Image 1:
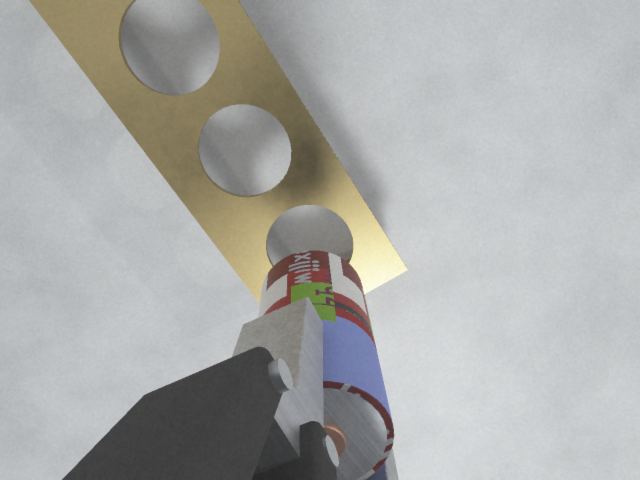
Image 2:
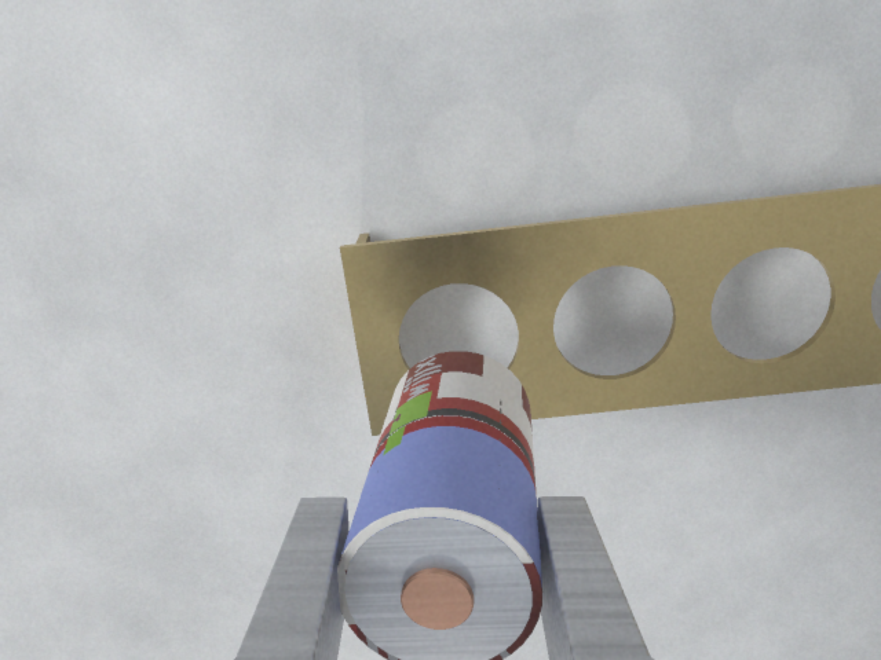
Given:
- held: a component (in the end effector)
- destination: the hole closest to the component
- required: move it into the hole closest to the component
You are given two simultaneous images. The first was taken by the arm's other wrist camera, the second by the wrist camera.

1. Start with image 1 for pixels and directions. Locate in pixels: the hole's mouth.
(309, 246)
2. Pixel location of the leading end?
(312, 295)
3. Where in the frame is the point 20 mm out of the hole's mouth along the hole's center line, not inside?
(308, 267)
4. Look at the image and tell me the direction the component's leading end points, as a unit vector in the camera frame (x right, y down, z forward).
[-0.04, -0.43, 0.90]
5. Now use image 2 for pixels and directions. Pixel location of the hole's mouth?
(458, 341)
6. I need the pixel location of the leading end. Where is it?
(460, 414)
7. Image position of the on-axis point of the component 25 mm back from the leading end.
(453, 472)
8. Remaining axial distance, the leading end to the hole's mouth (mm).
42.4 mm
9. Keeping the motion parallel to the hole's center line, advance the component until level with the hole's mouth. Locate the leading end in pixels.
(456, 345)
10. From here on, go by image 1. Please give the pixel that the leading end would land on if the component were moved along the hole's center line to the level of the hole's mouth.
(313, 246)
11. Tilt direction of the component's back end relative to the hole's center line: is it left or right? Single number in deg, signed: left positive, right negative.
-2
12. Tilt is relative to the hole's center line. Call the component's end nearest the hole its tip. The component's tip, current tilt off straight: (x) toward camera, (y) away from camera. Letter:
x
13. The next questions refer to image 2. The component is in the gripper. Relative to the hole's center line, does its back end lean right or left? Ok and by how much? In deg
5° left
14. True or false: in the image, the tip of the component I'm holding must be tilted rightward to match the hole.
False
